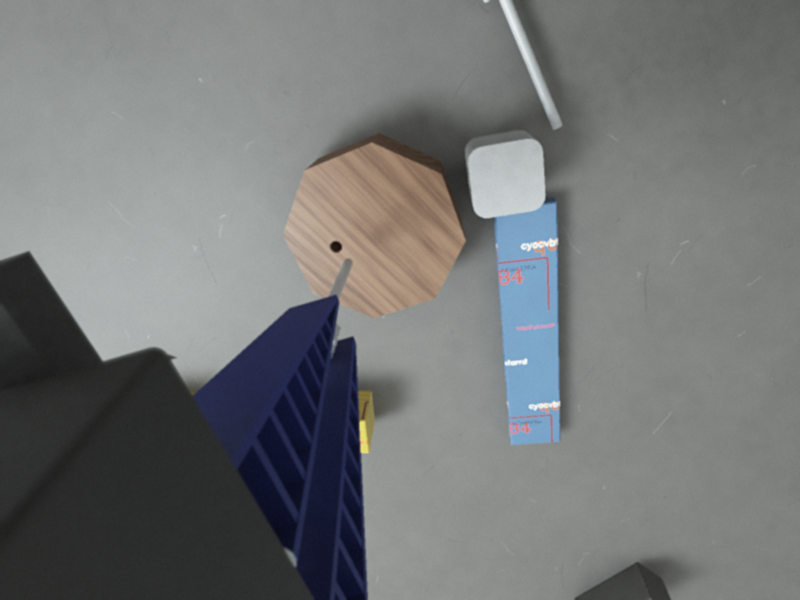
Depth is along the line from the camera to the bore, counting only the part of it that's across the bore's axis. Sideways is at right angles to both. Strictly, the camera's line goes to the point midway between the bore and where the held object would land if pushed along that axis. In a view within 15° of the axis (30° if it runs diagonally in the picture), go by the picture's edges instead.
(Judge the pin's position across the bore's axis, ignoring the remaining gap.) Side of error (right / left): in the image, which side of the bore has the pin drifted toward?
Right
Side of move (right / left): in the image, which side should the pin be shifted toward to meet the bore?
Left
